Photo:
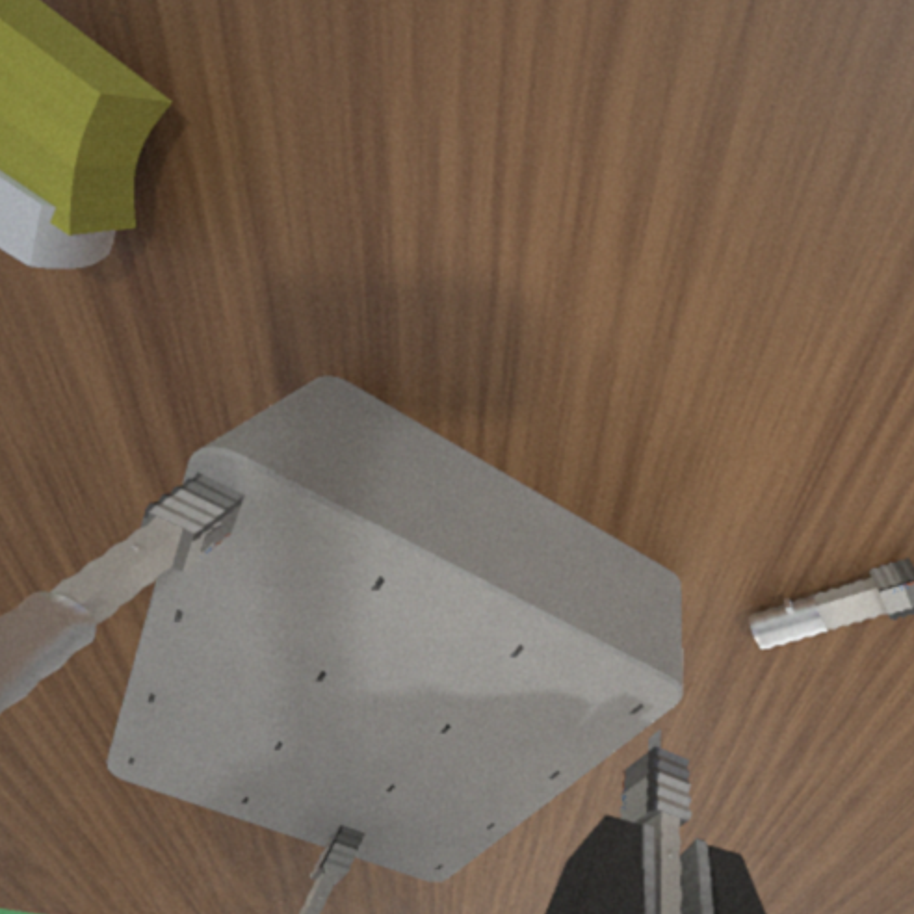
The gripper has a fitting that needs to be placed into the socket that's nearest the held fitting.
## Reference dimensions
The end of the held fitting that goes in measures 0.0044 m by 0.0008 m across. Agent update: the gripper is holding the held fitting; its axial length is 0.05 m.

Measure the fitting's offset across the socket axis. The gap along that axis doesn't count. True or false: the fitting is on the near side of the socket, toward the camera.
True
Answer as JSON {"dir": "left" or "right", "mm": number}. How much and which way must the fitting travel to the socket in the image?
{"dir": "left", "mm": 4.3}
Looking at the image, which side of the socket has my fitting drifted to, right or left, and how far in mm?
Right, 4.3 mm
